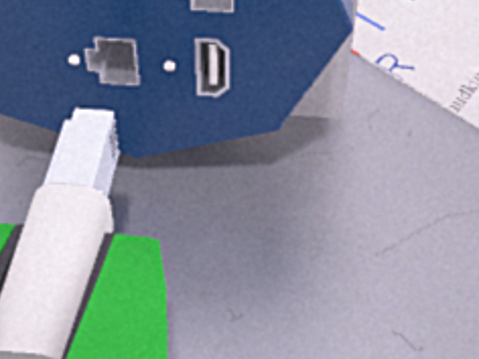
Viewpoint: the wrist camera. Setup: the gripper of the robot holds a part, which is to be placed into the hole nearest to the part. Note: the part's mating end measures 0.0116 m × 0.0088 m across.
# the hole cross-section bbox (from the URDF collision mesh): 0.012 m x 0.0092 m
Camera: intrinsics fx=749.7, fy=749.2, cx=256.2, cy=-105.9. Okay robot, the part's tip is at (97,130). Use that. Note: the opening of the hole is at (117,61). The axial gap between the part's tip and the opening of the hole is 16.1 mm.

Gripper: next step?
It's lined up and straight, so push it straight in.
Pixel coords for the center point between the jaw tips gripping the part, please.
(66,239)
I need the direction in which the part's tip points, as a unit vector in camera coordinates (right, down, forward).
[0.06, -0.57, 0.82]
